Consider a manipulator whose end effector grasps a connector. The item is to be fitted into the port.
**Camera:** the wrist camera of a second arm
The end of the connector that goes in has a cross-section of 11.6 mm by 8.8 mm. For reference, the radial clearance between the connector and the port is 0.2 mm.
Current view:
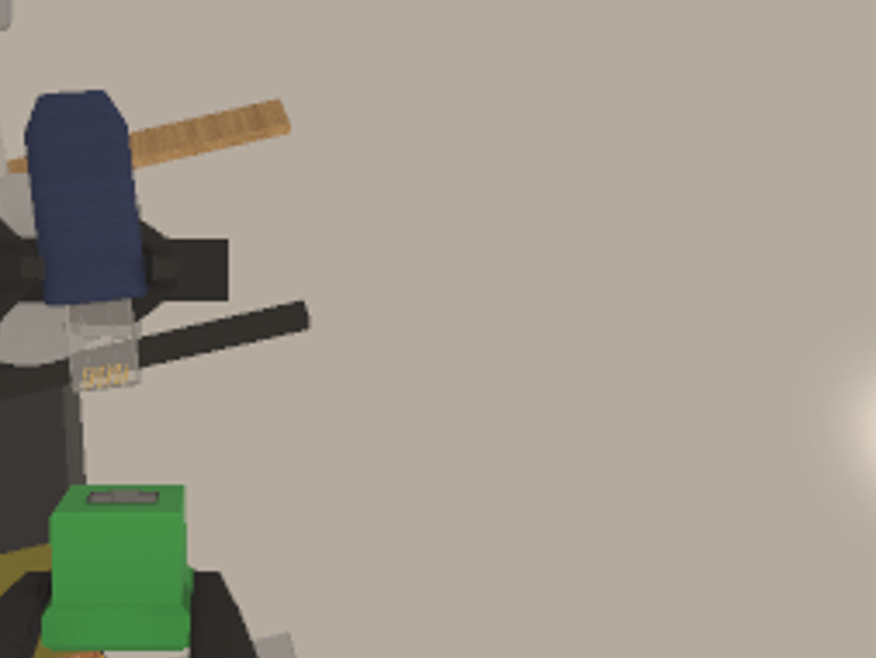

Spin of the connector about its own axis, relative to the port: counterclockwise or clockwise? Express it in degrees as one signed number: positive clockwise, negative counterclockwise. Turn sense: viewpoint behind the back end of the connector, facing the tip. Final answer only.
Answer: -11

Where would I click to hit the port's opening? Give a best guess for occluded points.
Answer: [122, 497]

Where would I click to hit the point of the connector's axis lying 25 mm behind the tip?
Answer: [89, 244]

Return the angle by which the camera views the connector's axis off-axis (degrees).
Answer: 83°

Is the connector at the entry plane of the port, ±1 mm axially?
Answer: no

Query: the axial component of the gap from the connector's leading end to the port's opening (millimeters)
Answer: 21.1 mm

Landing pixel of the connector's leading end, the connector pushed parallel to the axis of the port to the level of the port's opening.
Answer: [107, 506]

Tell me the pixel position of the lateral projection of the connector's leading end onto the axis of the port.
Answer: [122, 382]

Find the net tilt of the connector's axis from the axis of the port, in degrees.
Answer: 6°
